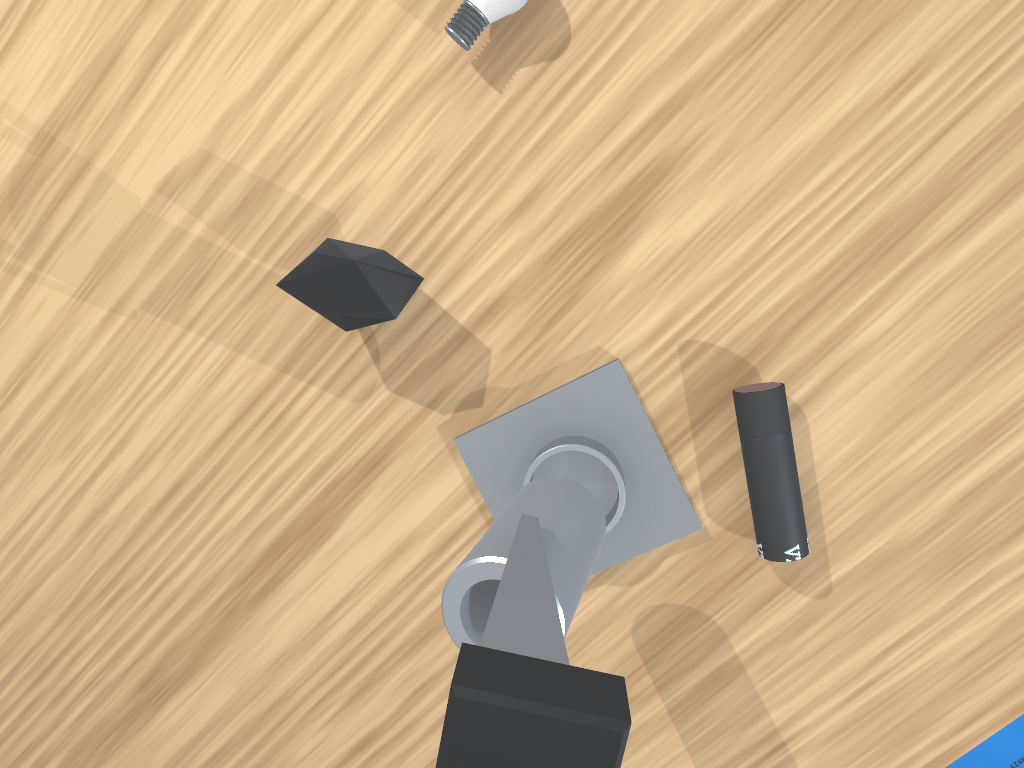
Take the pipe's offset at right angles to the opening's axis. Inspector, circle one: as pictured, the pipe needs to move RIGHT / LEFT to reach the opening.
Right

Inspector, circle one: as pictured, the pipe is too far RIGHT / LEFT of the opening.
Left

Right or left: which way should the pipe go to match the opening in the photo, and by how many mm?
Right, 3.3 mm

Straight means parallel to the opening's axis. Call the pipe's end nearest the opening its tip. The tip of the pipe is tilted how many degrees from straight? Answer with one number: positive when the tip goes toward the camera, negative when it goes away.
+7°

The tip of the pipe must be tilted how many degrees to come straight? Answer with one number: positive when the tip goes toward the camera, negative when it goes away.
-7°

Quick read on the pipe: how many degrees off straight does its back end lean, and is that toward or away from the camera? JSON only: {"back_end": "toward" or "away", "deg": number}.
{"back_end": "away", "deg": 7}

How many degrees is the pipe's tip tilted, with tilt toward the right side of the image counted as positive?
8°

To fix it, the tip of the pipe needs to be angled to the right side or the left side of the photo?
It needs to be angled to the left side.
